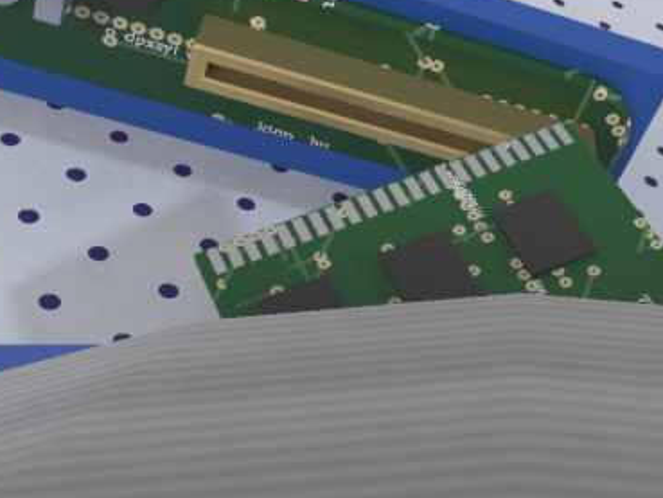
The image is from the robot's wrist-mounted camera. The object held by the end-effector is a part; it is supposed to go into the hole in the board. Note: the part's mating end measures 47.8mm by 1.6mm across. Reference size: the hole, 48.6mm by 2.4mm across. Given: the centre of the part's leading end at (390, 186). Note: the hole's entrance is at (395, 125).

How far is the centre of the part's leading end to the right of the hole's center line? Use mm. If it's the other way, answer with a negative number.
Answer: 0
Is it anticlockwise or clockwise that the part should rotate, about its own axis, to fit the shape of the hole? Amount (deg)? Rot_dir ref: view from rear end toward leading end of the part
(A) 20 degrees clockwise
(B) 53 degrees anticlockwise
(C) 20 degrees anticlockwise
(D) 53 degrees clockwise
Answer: A
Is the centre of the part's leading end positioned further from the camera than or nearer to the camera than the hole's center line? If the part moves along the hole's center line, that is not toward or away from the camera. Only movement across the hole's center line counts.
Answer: Nearer
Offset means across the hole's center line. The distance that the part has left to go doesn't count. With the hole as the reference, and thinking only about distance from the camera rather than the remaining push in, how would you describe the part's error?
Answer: Closer to the camera than the target
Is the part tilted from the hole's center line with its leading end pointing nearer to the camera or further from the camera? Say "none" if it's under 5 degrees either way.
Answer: none
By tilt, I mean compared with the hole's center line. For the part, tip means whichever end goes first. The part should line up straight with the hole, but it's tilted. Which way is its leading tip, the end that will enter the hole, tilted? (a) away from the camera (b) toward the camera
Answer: b
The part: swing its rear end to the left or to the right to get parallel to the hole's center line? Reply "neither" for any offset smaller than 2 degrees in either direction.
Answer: Left
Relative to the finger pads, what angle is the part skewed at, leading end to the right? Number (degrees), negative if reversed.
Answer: -28
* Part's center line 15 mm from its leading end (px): (446, 276)
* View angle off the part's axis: 52 degrees
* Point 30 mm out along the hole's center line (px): (373, 295)
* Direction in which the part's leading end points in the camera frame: [-0.47, -0.66, 0.58]
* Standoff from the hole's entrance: 13 mm
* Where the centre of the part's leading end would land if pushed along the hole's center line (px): (398, 117)
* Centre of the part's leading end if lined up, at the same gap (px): (386, 194)
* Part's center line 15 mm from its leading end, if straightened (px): (379, 276)
